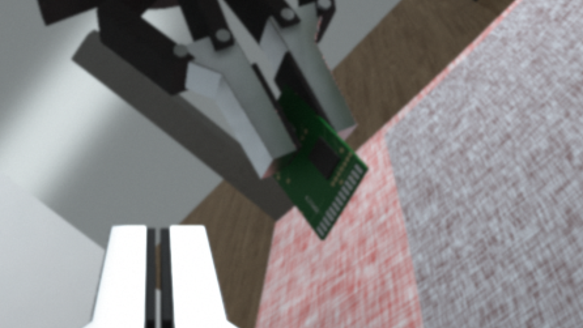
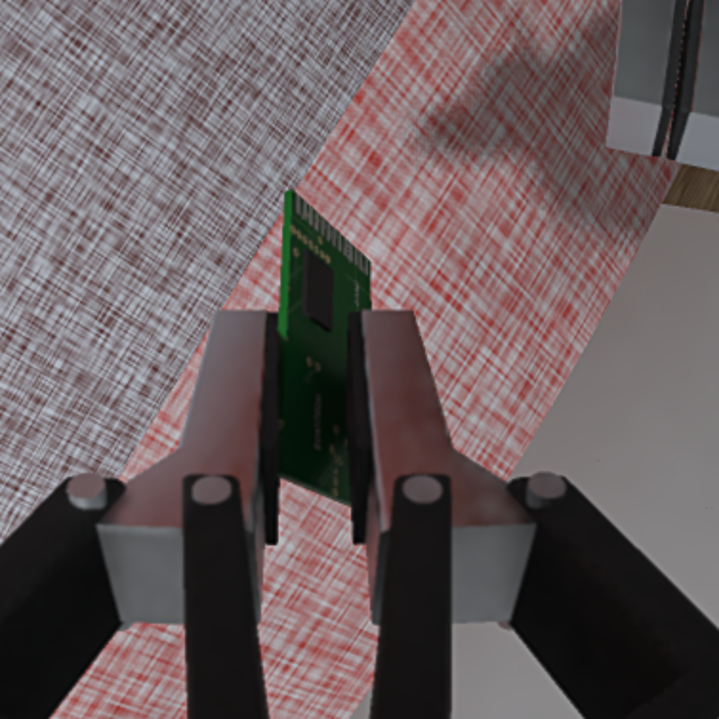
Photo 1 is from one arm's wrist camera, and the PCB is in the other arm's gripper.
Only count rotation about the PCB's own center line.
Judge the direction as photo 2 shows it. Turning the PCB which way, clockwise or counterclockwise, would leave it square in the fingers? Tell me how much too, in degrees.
31.7° clockwise
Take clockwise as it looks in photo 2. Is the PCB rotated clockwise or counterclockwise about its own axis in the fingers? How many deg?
31.7° counterclockwise
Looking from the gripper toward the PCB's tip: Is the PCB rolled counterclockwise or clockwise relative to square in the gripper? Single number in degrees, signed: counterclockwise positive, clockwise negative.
31.7
